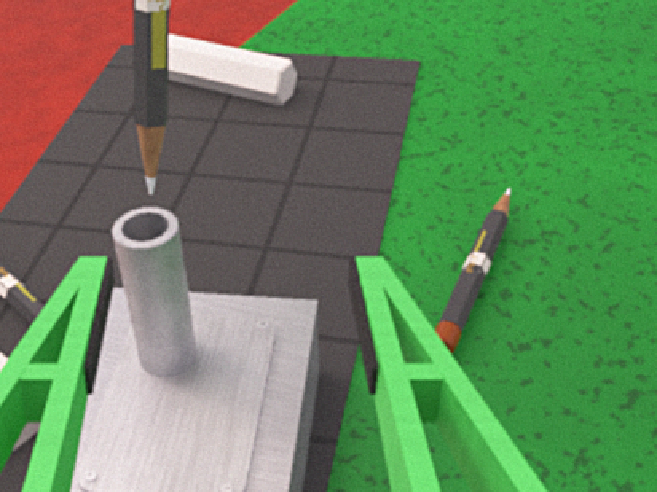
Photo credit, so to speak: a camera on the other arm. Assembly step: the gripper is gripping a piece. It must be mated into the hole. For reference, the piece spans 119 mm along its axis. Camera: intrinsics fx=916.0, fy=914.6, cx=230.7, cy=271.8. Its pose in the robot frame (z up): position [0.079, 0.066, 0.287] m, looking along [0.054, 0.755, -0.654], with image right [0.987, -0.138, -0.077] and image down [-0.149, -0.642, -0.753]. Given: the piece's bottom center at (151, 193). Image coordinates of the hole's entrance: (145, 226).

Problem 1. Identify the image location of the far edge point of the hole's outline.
(142, 212)

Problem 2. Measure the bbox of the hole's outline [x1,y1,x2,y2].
[121, 212, 169, 241]

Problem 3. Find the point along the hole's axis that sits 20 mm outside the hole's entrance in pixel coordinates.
(136, 176)

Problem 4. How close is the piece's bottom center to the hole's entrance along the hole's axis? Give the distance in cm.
1.4 cm

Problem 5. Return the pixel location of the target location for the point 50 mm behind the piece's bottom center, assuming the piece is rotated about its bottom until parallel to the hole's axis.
(126, 49)

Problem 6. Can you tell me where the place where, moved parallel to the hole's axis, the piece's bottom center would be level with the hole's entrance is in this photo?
(156, 228)

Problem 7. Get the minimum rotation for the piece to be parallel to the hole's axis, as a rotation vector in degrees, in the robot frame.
[8, -8, 0]

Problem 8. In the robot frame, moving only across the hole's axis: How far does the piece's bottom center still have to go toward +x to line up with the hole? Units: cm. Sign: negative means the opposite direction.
-0.4

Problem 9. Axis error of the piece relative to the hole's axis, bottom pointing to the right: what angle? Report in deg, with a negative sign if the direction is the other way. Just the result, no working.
-9

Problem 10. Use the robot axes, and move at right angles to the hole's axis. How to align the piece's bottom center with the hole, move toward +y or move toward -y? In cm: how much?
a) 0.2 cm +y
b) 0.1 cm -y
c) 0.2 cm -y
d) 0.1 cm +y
a

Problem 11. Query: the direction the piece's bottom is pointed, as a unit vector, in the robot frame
[-0.15, -0.15, -0.98]

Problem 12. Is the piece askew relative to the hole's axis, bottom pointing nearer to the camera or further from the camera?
nearer

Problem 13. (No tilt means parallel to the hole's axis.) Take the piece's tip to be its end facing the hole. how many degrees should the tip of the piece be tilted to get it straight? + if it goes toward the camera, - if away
-8°

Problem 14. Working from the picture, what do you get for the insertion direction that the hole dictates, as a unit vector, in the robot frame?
[0.00, 0.00, -1.00]

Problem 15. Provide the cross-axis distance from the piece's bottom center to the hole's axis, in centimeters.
0.4 cm
